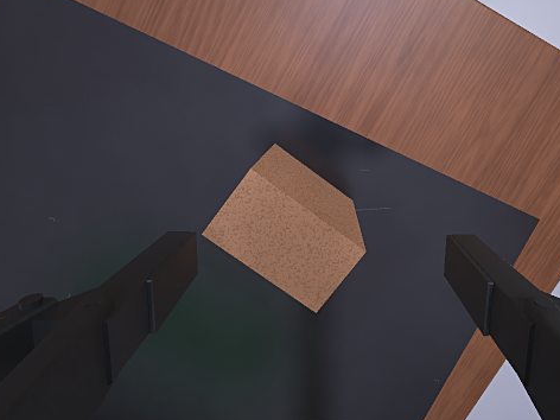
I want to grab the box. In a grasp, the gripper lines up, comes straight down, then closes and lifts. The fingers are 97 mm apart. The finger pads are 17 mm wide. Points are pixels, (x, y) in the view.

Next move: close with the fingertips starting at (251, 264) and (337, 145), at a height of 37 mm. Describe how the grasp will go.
It's held firmly, and lifts cleanly.
